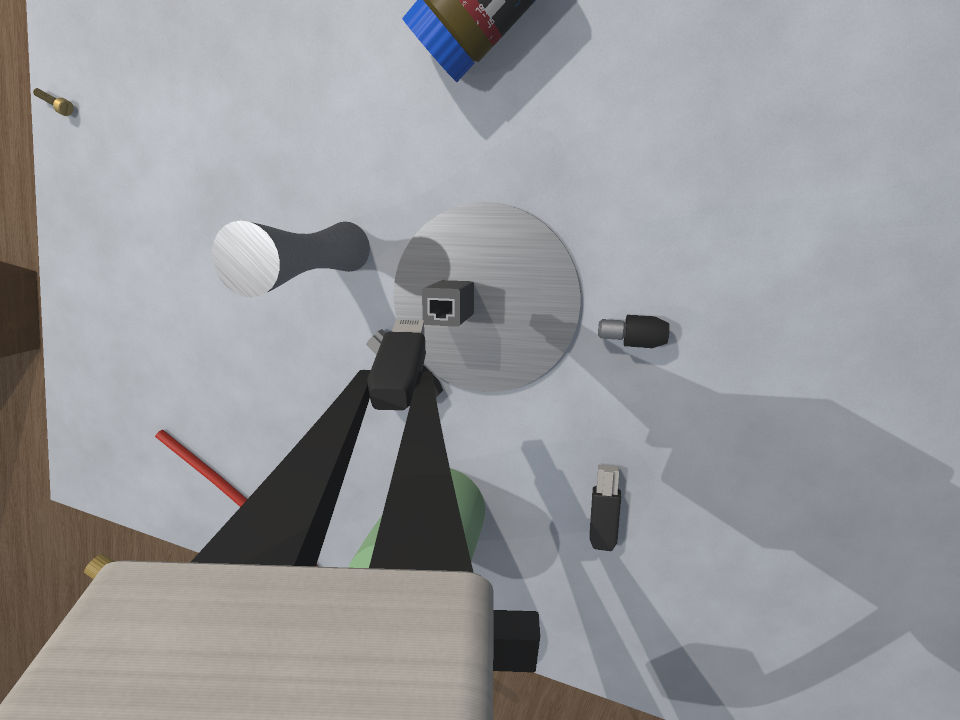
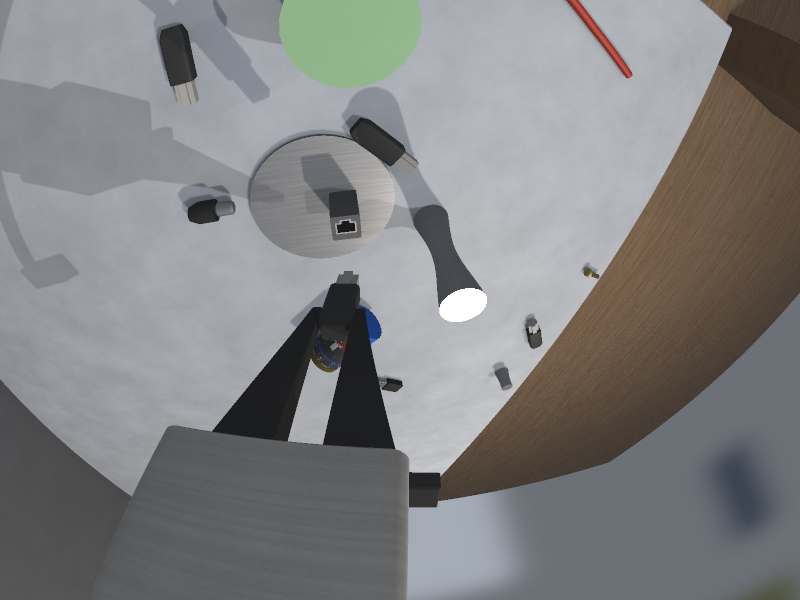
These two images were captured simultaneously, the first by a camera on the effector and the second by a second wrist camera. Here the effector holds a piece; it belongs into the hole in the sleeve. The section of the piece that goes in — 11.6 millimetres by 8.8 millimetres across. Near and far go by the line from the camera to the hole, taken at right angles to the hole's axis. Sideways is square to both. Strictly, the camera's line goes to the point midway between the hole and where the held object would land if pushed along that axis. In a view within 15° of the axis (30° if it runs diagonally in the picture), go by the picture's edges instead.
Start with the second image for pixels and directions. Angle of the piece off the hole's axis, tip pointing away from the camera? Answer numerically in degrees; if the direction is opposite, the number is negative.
16
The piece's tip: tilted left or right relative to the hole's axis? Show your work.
Tip at [349, 279]
50 mm back along its center line: [334, 330]
If it were straight, that would be at [356, 350]
The difference has a component of 19.5 px left
At about 2.1 px/mm, that's 19.5 / 2.1 = 9.3 mm
Its tail end leans asin(9.3 / 50) = 11° that way, so its tip points right
Answer: right
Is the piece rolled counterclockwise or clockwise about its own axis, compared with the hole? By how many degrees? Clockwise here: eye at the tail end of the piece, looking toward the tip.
2° clockwise
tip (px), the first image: [410, 326]
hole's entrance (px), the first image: [440, 307]
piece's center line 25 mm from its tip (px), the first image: [401, 357]
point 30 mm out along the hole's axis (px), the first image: [422, 318]
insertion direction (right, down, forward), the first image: [0.21, -0.26, 0.94]
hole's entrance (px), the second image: [346, 227]
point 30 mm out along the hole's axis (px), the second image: [348, 256]
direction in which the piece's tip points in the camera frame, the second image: [0.03, -0.52, 0.85]
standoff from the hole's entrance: 49.5 mm
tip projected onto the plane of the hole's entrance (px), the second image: [344, 228]
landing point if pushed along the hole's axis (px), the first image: [443, 307]
